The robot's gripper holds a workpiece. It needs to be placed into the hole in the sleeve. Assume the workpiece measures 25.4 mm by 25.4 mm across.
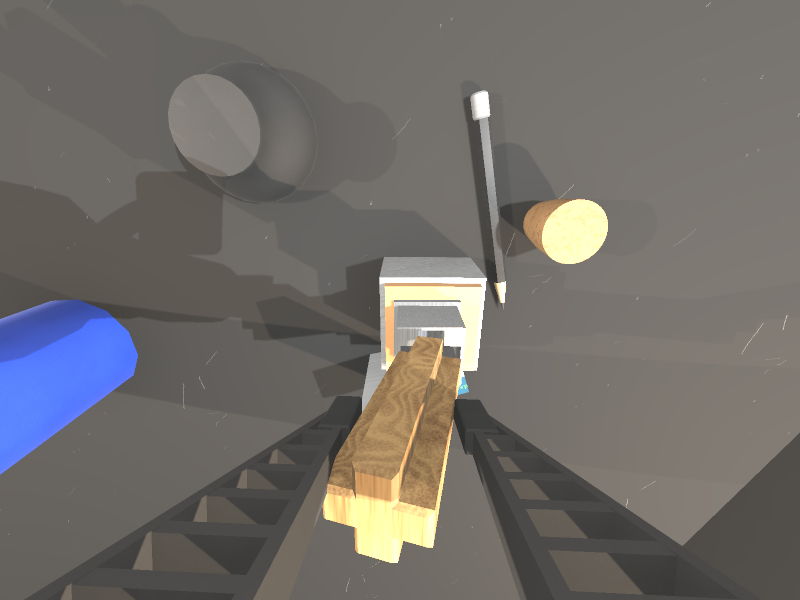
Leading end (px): [429, 364]
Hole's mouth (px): [430, 357]
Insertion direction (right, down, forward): [0.02, -0.36, 0.93]
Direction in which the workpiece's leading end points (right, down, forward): [0.26, -0.28, 0.92]
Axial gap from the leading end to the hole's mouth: 11.5 mm
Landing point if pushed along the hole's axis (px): [427, 350]
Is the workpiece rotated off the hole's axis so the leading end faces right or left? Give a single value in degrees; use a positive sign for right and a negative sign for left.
13
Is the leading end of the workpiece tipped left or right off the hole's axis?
Right
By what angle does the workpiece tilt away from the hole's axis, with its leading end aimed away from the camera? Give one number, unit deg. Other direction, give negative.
6
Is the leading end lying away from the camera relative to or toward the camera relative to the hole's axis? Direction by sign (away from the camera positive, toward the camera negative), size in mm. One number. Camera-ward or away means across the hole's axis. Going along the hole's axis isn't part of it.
-3.6
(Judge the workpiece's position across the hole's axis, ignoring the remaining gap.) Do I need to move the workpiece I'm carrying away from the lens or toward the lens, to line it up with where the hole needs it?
I need to move it away from the lens.
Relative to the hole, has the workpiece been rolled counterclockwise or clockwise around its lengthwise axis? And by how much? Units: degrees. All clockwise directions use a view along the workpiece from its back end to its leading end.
0 degrees
